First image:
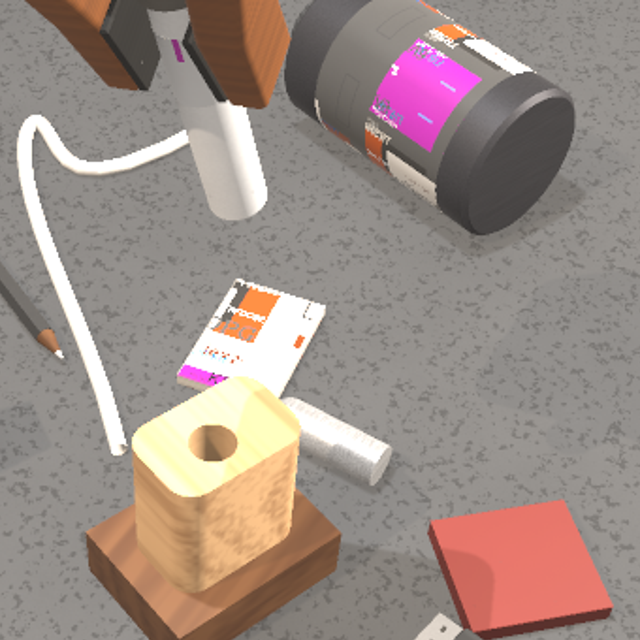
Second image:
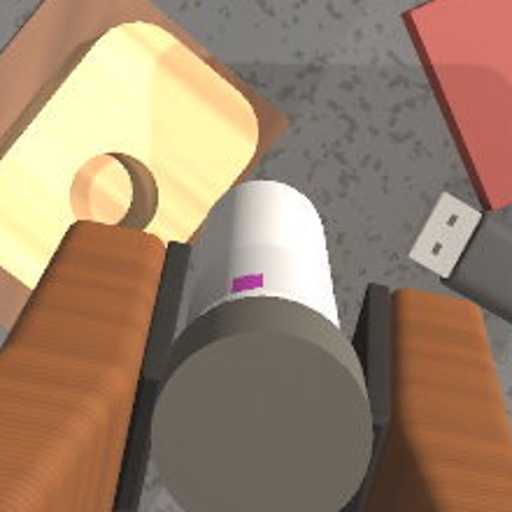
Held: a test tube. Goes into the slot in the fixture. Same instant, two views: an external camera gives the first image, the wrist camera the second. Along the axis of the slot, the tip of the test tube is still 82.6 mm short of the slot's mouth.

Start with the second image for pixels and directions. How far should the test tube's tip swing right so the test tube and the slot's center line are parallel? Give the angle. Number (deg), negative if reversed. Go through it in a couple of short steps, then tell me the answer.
Tip at (262, 238)
50 mm back along its center line: (262, 376)
If it were straight, that would be at (398, 272)
The difference has a component of 131.5 px left
At about 12.79 px/mm, that's 131.5 / 12.79 = 10.3 mm
Its back end leans asin(10.3 / 50) = 12° that way, so its tip points right
=> -12
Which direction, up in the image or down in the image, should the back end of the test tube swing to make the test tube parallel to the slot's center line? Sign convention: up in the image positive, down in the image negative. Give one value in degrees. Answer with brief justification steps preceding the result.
Tip at (262, 238)
50 mm back along its center line: (262, 376)
If it were straight, that would be at (398, 272)
The difference has a component of 101.6 px down in the image
At about 13.05 px/mm, that's 101.6 / 13.05 = 7.8 mm
Its back end leans asin(7.8 / 50) = 9° that way, so its tip points up in the image
=> 9
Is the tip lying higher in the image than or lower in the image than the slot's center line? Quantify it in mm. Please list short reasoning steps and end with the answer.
Tip at (262, 238), slot at (114, 196)
Gap along the axis ≈ 82.6 mm
Pushed straight in, it lands at (147, 209)
Its miss has a component of 12.9 px down in the image
Scale that way ≈ 6.8 px/mm
Offset = 12.9 / 6.8 = 1.9 mm
=> Lower, 1.9 mm
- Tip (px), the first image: (239, 201)
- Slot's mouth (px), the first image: (212, 442)
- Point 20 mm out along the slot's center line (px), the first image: (214, 391)
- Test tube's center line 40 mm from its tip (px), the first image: (195, 50)
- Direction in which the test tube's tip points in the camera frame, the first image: [0.18, 0.54, 0.82]
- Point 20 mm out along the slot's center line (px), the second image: (133, 201)
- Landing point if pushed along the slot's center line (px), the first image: (229, 451)
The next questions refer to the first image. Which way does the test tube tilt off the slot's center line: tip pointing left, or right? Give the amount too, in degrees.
Right, 13°
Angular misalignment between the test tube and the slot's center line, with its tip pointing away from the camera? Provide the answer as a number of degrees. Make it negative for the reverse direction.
7
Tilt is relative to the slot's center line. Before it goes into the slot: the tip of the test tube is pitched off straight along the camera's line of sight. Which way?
Away from the lens
